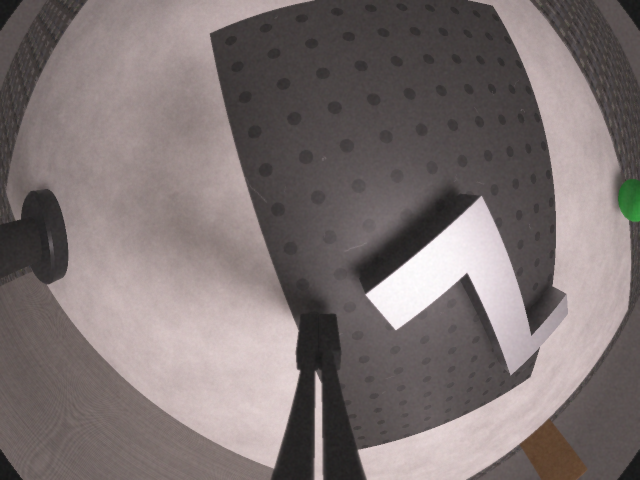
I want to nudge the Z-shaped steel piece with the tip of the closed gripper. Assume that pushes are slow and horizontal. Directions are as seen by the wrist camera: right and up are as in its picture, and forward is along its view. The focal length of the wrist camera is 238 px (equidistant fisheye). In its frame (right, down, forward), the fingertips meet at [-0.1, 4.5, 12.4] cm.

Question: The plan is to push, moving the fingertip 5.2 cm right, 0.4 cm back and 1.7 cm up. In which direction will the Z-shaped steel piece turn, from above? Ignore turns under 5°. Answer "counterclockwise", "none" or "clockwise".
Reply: clockwise

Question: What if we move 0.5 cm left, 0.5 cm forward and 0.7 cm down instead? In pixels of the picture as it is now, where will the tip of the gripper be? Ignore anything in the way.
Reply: [310, 330]
